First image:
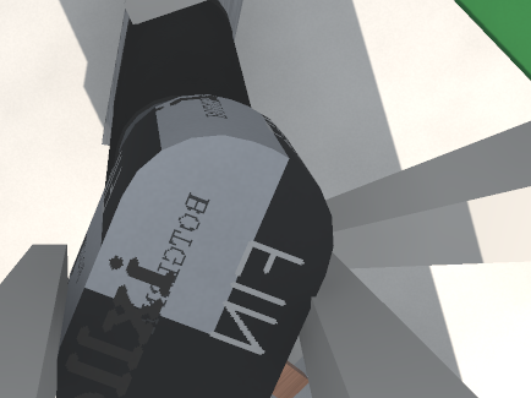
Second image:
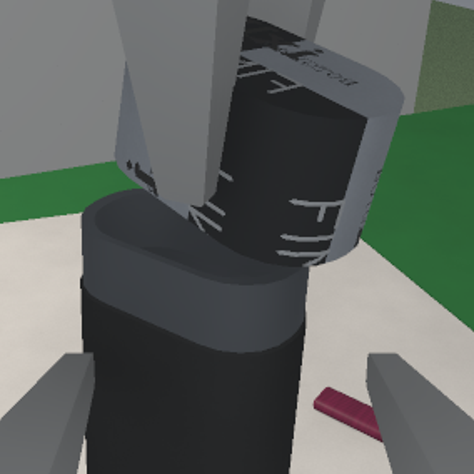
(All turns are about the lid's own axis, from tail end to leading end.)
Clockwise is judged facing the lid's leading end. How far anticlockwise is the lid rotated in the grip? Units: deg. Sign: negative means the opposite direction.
21.9
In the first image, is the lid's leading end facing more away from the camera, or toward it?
Away
